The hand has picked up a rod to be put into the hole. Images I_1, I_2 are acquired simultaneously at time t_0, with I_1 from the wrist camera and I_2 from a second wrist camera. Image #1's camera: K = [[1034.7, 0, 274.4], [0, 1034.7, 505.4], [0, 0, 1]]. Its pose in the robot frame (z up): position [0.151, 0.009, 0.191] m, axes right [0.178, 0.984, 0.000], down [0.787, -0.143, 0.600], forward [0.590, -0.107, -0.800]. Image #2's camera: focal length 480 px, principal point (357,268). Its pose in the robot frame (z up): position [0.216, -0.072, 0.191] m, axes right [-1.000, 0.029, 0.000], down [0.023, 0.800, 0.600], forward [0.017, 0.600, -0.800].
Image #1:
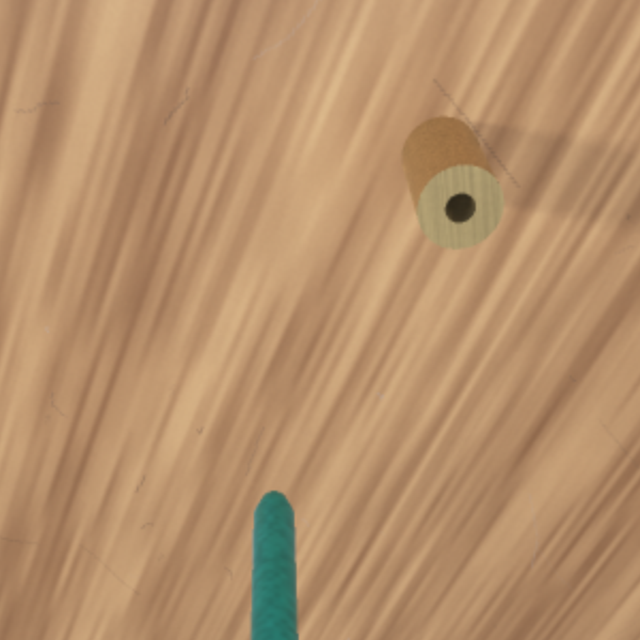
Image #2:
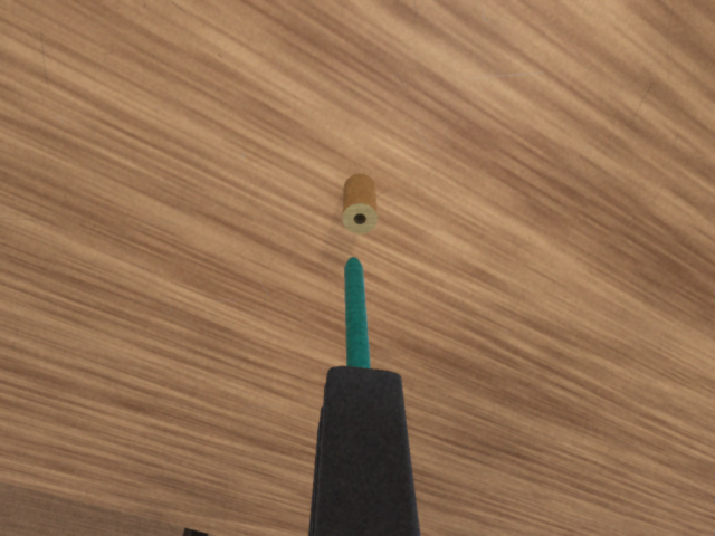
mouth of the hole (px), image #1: (460,208)
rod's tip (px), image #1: (274,501)
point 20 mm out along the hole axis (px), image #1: (479,257)
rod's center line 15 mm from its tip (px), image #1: (274,585)
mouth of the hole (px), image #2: (359,219)
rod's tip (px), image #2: (353,261)
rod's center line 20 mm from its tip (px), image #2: (356,318)
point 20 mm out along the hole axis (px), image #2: (360,247)
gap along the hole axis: 71.7 mm
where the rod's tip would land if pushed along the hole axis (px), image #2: (354,144)
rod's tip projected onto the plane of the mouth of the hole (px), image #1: (274,246)
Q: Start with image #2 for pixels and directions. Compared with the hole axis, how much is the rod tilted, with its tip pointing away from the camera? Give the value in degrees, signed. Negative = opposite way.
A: 0
